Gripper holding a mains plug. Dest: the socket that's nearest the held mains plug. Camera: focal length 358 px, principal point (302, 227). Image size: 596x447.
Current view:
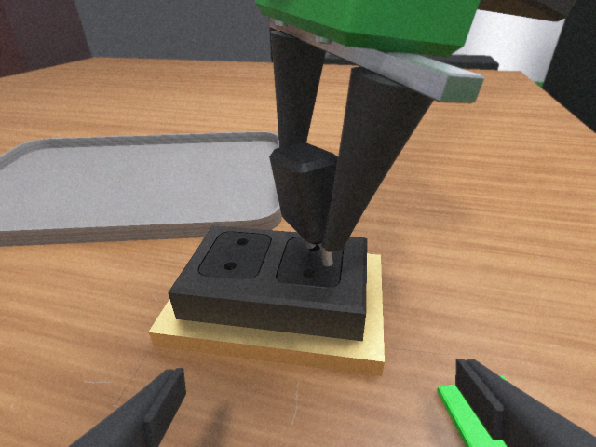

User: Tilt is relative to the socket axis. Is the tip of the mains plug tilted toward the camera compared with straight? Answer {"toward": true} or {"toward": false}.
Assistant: {"toward": true}
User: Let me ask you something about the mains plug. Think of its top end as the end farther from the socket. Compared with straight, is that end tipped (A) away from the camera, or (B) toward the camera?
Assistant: A
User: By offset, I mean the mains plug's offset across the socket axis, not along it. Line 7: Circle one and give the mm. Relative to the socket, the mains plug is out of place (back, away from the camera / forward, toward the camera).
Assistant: Forward, toward the camera, 2 mm
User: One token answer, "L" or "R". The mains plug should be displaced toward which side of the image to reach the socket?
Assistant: L
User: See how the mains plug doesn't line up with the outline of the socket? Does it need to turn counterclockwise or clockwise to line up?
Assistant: clockwise
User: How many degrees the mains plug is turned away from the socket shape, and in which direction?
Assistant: 32° counterclockwise
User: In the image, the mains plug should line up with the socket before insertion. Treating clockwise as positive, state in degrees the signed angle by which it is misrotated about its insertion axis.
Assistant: -32°
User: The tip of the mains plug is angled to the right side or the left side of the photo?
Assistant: It is angled to the right side.
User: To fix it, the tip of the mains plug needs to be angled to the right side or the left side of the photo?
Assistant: It needs to be angled to the left side.
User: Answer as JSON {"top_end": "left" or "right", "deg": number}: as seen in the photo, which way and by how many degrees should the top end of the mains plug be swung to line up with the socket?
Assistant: {"top_end": "right", "deg": 9}
